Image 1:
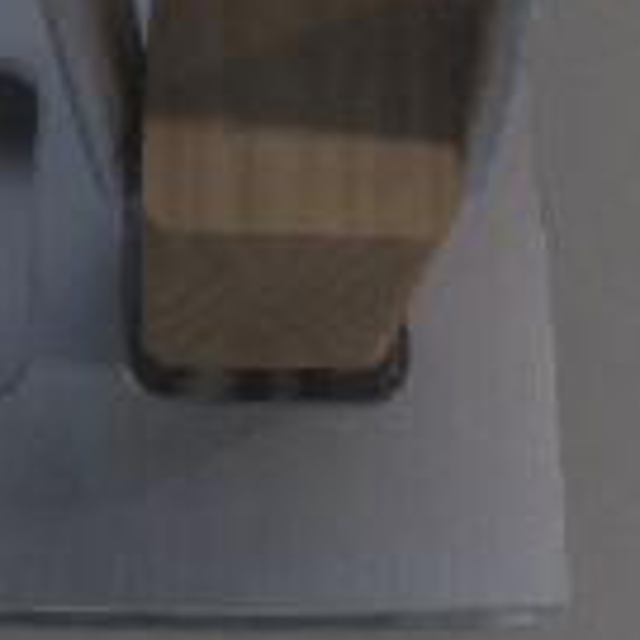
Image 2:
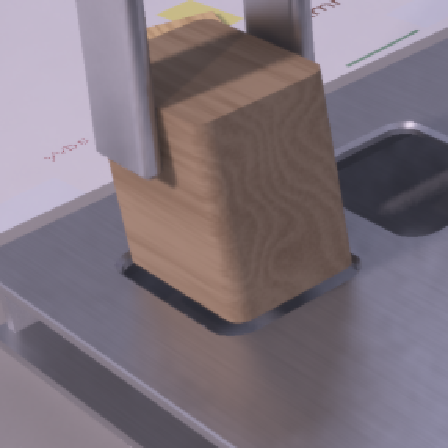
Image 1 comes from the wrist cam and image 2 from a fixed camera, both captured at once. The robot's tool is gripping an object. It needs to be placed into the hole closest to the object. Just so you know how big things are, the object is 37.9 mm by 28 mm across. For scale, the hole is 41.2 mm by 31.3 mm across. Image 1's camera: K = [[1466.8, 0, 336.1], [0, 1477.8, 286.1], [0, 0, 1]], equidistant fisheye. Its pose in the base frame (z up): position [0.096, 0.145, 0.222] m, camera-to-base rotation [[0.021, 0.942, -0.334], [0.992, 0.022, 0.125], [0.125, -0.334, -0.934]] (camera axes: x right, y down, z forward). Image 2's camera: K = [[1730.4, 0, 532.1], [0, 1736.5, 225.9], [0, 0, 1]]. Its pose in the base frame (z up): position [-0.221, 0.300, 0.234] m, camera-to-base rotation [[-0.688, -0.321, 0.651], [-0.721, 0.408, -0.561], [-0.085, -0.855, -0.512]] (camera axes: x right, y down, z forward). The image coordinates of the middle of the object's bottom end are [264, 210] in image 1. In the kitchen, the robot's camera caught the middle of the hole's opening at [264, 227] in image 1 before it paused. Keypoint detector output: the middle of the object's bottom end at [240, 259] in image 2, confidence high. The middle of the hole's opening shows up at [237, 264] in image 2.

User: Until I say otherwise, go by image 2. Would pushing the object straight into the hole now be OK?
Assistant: Yes. It's lined up and straight, so push it straight in.
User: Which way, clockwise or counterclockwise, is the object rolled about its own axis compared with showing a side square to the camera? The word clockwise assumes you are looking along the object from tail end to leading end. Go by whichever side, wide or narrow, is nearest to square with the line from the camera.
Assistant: counterclockwise
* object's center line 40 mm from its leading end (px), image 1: [299, 43]
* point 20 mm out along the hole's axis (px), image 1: [279, 155]
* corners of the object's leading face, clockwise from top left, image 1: [149, 62], [378, 70], [388, 369], [140, 365]
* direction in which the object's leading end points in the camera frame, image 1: [-0.13, 0.33, 0.93]
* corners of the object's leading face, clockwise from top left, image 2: [125, 256], [242, 199], [359, 261], [238, 327]
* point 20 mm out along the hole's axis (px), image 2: [218, 173]
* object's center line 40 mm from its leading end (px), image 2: [202, 70]
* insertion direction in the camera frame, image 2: [0.09, 0.85, 0.51]
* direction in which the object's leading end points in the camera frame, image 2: [0.09, 0.85, 0.51]
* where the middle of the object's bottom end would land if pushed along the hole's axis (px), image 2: [242, 266]
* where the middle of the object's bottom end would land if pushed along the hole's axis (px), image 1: [263, 216]
